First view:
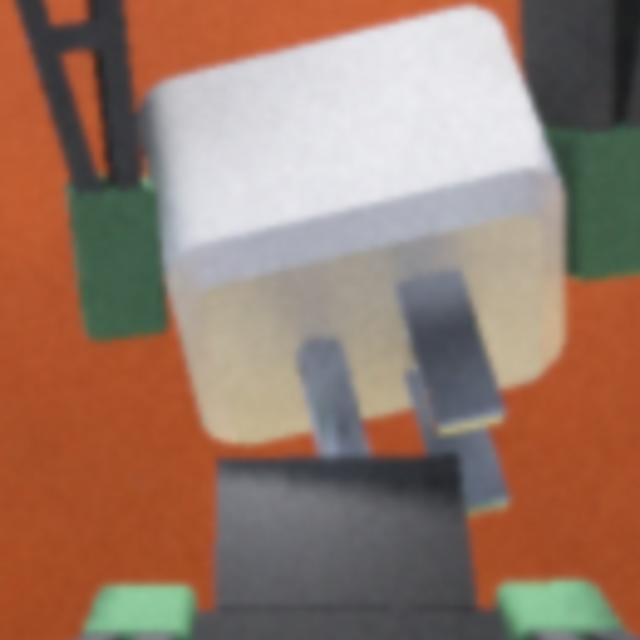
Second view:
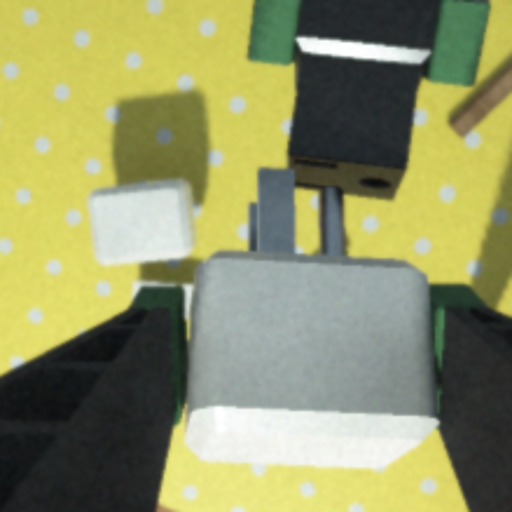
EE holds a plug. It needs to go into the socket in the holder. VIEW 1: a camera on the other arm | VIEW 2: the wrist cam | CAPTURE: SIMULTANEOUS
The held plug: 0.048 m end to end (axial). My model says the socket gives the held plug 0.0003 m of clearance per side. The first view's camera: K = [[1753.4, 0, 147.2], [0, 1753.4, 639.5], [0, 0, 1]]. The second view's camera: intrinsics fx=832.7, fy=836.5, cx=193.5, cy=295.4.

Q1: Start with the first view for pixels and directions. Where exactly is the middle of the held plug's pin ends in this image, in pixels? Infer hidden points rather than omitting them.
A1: (418, 482)

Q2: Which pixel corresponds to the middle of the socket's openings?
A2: (335, 532)

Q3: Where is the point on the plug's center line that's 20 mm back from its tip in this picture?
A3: (375, 324)

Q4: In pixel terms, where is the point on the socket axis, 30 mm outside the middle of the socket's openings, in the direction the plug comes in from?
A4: (325, 339)

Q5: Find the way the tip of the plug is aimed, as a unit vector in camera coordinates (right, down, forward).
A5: [0.12, 0.82, -0.56]

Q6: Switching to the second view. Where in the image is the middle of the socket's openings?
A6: (342, 179)

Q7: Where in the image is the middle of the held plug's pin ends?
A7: (298, 188)

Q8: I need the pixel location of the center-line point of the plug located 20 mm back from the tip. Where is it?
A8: (300, 291)

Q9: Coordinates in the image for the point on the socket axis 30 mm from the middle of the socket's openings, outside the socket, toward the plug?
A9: (319, 339)

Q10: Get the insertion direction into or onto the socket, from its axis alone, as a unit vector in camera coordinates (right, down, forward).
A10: [0.17, -0.97, 0.17]

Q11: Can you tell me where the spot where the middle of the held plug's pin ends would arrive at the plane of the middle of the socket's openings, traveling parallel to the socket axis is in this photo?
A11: (301, 169)

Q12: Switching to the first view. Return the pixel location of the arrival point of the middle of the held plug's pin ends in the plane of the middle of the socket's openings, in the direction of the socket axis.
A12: (421, 508)

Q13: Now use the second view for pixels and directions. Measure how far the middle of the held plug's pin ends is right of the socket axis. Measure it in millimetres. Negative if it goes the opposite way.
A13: -7.6

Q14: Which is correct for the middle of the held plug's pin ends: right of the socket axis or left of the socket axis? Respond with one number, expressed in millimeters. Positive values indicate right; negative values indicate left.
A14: -7.6

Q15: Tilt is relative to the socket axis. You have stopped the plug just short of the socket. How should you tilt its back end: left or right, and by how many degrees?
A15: Left, 9°

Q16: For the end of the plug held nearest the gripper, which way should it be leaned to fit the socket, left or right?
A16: left

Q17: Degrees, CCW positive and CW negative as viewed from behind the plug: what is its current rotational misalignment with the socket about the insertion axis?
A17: -8°

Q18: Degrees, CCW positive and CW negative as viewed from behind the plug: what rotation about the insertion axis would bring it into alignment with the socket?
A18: 8°

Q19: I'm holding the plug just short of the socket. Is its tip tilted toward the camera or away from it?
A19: Away from the camera.

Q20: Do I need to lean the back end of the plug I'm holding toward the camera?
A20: No.

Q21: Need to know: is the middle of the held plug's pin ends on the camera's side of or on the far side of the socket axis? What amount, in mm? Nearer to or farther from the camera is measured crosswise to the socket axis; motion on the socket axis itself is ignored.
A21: 2.7 mm to the camera's side
